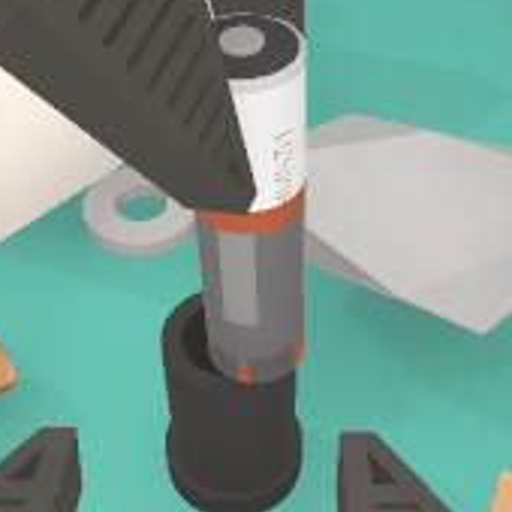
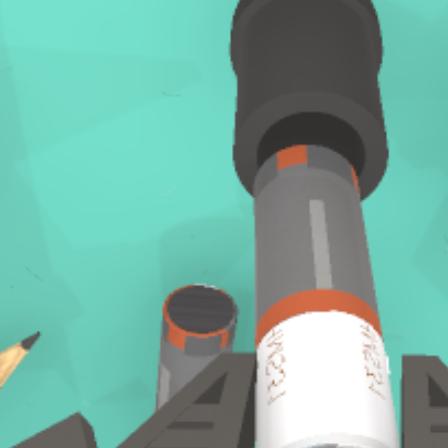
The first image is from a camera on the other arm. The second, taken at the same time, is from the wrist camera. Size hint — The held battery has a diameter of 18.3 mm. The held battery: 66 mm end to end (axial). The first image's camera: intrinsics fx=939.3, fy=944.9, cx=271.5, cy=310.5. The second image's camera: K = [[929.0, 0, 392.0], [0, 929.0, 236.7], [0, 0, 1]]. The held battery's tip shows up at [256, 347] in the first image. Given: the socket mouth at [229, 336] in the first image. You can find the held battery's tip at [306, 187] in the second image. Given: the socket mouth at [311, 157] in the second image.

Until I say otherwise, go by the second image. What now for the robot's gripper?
Swing the held battery's back end 2.1° away from the viewer, pivoting on its tip. Move the held battery 1.1 mm to the right and 6.0 mm toward the viewer. Then slide it straight in.
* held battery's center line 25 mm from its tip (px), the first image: [251, 252]
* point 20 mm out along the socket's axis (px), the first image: [226, 265]
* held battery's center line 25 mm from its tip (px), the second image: [314, 279]
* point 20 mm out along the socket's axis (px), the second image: [314, 232]
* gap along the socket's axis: 0.5 mm
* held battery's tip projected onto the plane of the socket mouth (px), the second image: [306, 185]
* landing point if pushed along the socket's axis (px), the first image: [256, 349]
